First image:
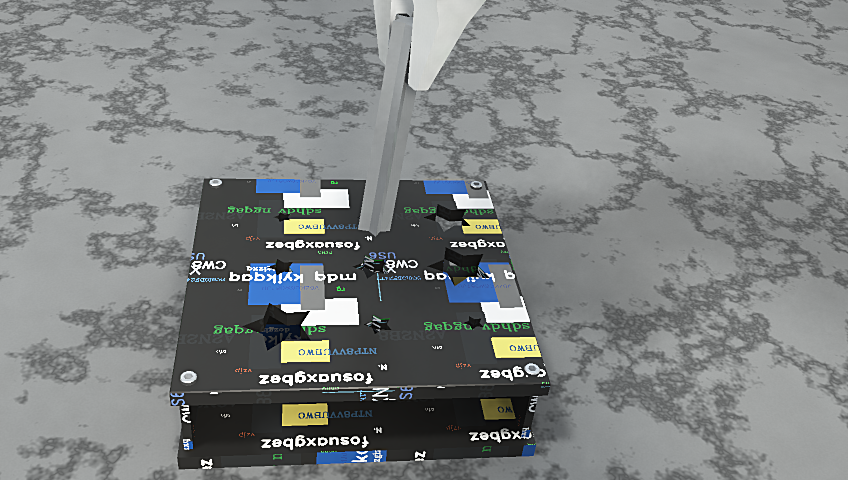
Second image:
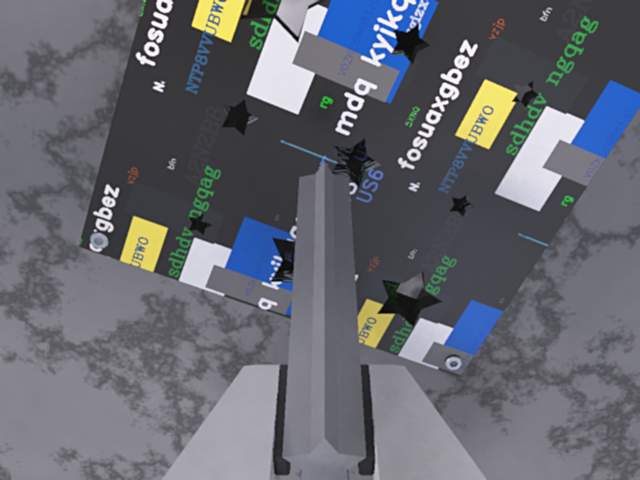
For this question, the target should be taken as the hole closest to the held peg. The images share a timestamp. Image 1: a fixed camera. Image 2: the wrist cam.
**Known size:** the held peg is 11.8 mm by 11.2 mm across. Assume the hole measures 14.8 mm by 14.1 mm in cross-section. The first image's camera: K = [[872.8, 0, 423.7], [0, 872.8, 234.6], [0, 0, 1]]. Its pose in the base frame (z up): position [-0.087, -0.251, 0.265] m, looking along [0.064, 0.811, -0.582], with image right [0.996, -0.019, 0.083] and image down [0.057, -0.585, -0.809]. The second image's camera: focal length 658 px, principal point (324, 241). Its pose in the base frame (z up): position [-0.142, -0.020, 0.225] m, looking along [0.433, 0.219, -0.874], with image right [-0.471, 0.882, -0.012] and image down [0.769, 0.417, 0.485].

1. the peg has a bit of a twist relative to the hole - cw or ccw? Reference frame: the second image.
ccw
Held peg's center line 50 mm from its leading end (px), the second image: (324, 329)
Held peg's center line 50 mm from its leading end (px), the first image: (395, 101)
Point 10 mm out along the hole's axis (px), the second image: (354, 177)
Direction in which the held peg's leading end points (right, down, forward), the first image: [-0.18, 0.84, 0.52]
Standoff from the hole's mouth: 25 mm
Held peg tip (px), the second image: (324, 184)

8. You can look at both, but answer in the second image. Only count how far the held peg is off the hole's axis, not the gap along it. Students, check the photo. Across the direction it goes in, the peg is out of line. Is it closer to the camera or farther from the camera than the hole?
Closer

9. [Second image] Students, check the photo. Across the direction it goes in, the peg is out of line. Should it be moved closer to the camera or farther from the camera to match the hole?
Farther

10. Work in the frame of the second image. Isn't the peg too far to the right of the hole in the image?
No

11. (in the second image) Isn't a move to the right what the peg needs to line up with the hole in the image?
Yes
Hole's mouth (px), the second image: (353, 162)

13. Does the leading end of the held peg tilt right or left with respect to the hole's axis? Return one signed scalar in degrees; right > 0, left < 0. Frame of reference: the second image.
-0.5
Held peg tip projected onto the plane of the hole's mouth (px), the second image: (325, 146)
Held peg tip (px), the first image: (373, 227)

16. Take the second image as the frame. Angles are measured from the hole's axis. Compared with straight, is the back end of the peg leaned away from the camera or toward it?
Away from the camera
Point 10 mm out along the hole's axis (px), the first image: (373, 245)
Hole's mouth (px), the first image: (372, 266)
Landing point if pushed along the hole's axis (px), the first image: (369, 281)
